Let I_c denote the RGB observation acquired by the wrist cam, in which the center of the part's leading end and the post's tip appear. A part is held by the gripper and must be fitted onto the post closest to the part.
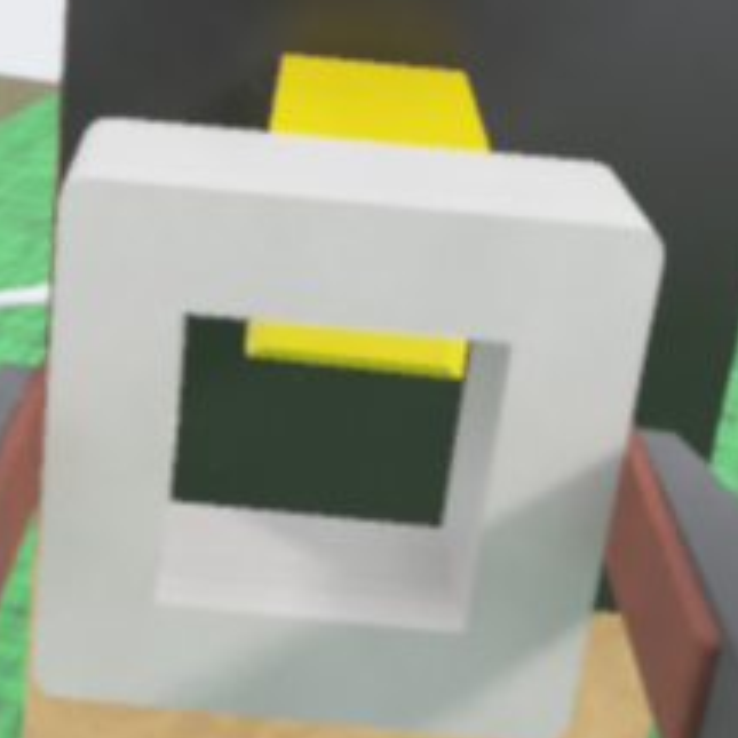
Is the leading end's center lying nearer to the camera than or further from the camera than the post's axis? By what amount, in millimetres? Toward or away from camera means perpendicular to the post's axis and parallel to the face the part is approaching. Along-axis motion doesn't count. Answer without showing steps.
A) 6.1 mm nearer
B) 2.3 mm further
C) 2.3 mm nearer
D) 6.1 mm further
C
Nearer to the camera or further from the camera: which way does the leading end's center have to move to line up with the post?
further
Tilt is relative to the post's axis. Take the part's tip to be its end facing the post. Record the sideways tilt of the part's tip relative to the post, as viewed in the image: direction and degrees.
Left, 2°
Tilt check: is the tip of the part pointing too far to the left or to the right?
left
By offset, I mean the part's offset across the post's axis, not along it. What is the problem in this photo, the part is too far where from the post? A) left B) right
A
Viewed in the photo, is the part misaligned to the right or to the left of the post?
Left
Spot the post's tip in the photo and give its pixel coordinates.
(366, 269)
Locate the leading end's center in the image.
(321, 388)
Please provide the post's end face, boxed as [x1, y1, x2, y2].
[263, 168, 474, 366]
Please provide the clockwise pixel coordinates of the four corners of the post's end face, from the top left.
(283, 168), (474, 187), (446, 366), (263, 346)
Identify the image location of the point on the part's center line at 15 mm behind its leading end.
(325, 453)
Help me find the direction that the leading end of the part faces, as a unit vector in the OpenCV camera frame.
[0.06, -0.39, 0.92]
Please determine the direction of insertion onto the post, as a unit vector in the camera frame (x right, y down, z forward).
[0.10, -0.39, 0.92]
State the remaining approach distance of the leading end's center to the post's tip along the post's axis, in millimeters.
44.0 mm
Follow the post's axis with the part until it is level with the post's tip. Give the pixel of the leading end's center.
(326, 250)
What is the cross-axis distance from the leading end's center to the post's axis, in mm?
5.2 mm
